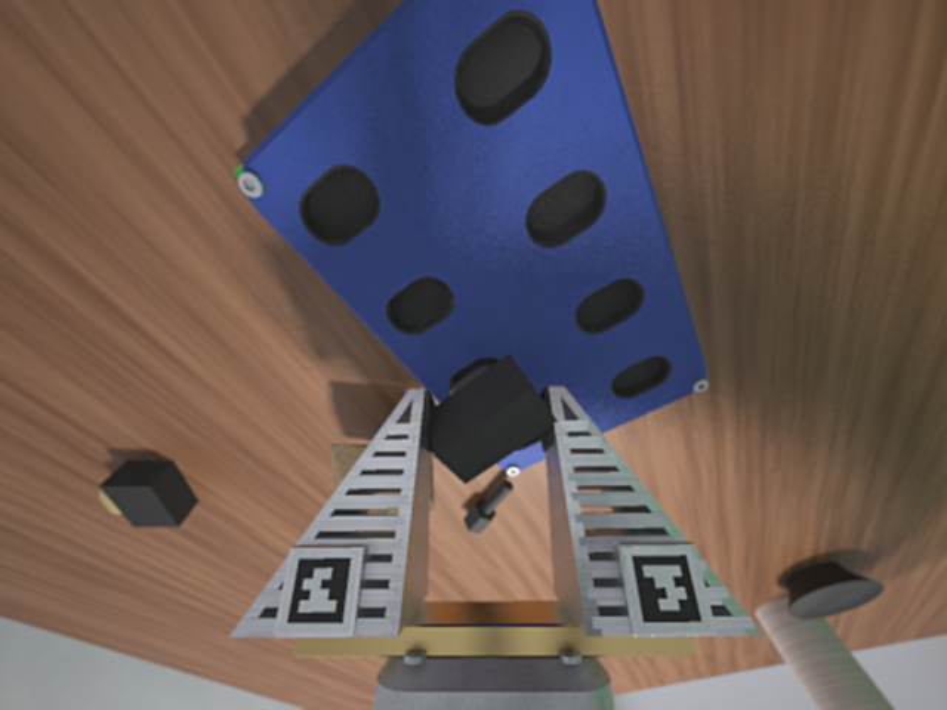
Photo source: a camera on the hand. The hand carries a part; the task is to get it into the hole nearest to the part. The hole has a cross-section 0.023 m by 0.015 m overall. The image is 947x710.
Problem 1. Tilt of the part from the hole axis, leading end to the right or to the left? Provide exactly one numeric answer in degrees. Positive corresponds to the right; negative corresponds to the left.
-10
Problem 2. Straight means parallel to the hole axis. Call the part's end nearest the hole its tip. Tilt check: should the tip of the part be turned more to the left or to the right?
right
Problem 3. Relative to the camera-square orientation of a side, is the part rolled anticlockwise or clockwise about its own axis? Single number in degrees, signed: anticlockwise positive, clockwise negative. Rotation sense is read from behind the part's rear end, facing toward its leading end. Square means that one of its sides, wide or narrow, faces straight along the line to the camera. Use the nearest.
15
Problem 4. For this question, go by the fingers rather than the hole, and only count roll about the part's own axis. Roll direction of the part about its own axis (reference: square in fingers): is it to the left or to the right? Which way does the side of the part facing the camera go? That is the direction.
Left
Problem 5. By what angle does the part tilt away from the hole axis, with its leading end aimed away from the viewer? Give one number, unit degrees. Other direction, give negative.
5
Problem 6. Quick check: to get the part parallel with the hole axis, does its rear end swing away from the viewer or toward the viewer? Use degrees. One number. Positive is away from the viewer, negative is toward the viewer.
5
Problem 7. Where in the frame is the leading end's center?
(477, 388)
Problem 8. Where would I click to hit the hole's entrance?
(478, 379)
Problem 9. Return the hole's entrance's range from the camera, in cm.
12.6 cm
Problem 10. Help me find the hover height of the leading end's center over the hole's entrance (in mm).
8.5 mm
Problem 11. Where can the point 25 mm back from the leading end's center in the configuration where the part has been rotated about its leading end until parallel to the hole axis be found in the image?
(480, 439)
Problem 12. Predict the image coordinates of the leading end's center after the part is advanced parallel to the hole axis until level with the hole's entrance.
(476, 375)
